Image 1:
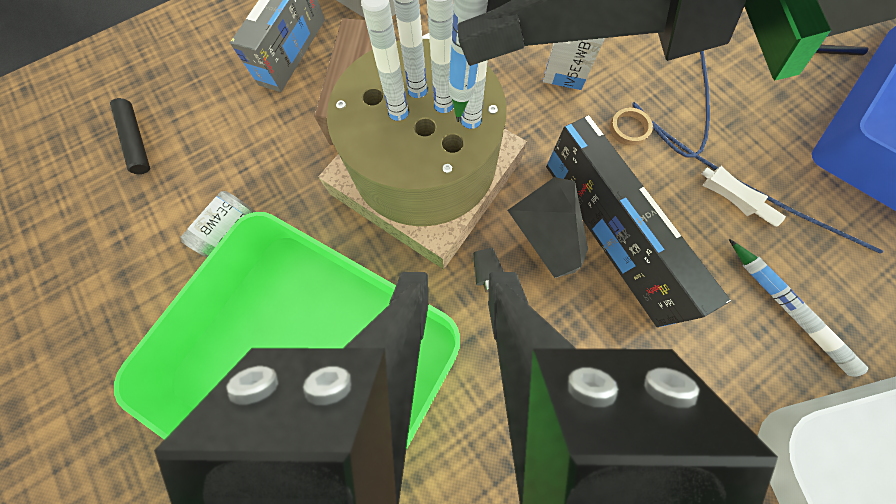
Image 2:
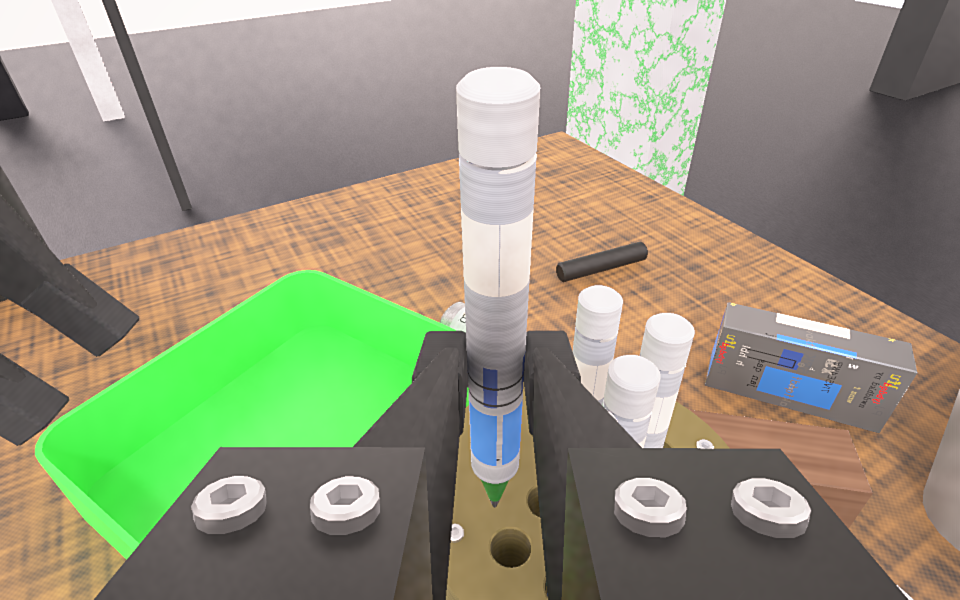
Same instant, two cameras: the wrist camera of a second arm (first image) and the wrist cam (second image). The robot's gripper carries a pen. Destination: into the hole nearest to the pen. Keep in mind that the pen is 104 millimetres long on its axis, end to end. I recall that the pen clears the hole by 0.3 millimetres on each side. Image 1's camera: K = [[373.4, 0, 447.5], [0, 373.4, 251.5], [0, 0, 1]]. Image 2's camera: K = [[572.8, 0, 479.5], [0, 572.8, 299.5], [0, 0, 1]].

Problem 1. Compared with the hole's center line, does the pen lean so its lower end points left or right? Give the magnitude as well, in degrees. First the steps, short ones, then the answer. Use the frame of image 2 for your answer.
Lower end at [494, 505]
50 mm back along its center line: [495, 368]
If it were straight, that would be at [493, 357]
The difference has a component of 2.5 px right
At about 5.27 px/mm, that's 2.5 / 5.27 = 0.5 mm
Its tail end leans asin(0.5 / 50) = 1° that way, so its lower end points left
=> left, 1°
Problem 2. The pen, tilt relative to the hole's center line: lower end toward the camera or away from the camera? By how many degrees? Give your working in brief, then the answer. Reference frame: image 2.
If it were straight, the pen would be seen about 32° from end-on
It's seen about 29° from end-on
Its tail end leans 32 - 29 = 3° toward the camera, so its lower end points away from the camera
=> away, 3°
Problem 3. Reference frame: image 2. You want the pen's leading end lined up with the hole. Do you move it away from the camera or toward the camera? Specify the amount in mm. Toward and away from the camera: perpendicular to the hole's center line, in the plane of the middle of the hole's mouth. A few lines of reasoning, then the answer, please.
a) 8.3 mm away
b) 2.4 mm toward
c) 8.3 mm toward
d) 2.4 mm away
Image 2: lower end at [494, 505], hole at [510, 546]
Image 1: lower end at [458, 121], hole at [452, 142]
Let g be the gap along the axis, d the offset away from image 2's camera, and s the offset to the right in image 2
s ≈ -4.2 mm
In image 2 it looks 9.1 mm out along the axis: 0.48 g + 0.88 d + 0.02 s = 9.1
In image 1 it looks 9.7 mm out along the axis: 0.56 g - 0.02 d + 0.83 s = 9.7
Solving: g = 23.5 mm, d = -2.4 mm
=> d
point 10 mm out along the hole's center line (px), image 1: [452, 131]
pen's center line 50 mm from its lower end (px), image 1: [468, 24]
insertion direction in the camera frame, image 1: [0.01, 0.31, 0.95]
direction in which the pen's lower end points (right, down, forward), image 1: [-0.04, 0.32, 0.95]
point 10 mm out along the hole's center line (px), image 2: [511, 526]
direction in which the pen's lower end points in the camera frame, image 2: [0.01, 0.75, 0.66]
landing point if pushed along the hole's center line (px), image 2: [495, 555]
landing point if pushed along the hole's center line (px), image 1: [457, 149]
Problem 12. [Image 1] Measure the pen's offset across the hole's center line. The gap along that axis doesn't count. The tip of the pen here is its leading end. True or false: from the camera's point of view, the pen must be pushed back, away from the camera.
True
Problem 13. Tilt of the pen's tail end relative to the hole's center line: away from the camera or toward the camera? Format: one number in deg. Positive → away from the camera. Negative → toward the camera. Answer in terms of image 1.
1
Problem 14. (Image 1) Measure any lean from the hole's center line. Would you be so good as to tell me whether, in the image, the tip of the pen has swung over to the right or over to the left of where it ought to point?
It has swung 3° over to the left.
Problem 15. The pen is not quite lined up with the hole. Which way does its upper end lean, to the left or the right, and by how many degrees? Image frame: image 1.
To the right, 3°
